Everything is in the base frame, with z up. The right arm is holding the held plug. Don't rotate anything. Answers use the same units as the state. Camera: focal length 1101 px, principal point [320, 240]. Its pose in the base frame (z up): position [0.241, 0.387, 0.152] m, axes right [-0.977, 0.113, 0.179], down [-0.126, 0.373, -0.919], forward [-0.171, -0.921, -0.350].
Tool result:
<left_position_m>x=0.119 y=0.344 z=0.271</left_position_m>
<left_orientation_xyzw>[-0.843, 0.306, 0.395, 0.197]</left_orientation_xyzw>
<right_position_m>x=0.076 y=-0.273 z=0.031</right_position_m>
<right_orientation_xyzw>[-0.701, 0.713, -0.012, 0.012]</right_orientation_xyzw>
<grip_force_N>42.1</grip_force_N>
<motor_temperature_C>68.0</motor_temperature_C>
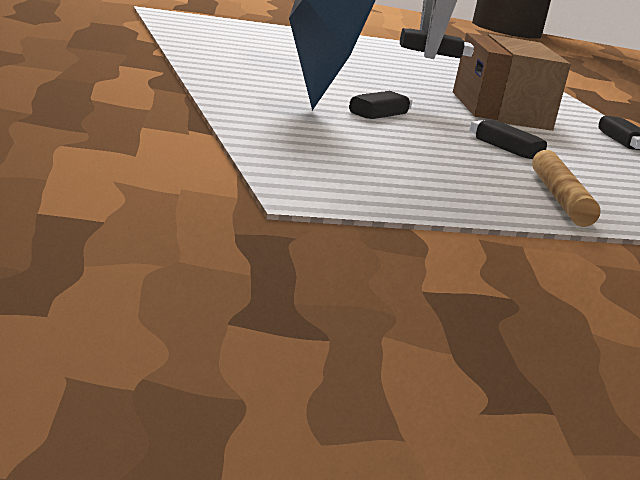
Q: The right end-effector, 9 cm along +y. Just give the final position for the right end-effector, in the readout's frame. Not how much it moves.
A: x=0.076 y=-0.183 z=0.031
